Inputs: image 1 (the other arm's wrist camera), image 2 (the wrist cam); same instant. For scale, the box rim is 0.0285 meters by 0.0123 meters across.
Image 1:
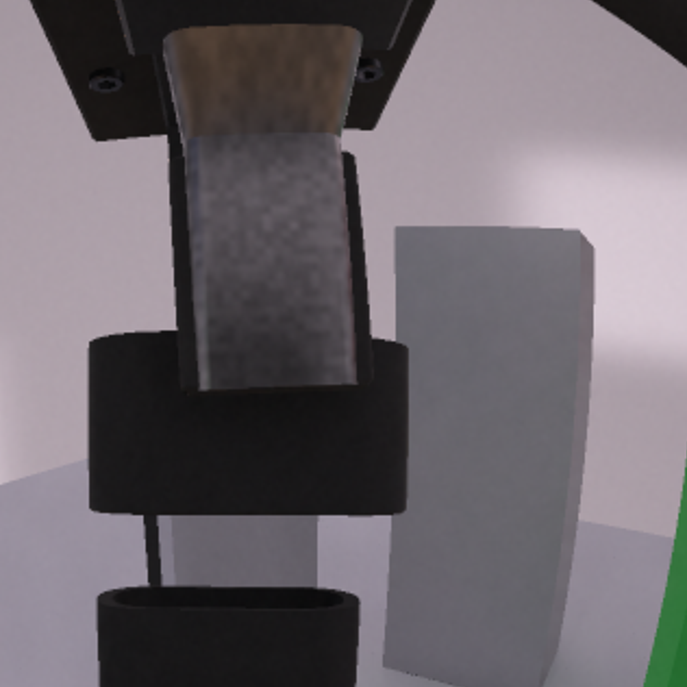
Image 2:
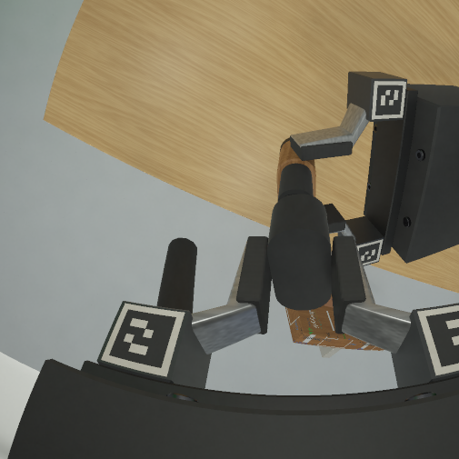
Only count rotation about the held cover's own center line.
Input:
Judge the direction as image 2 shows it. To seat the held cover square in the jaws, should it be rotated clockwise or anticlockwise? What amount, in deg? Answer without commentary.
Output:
4° clockwise
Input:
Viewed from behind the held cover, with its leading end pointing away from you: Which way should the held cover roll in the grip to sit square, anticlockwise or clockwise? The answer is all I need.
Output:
clockwise
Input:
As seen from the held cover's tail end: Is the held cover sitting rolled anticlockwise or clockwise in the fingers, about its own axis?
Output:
anticlockwise
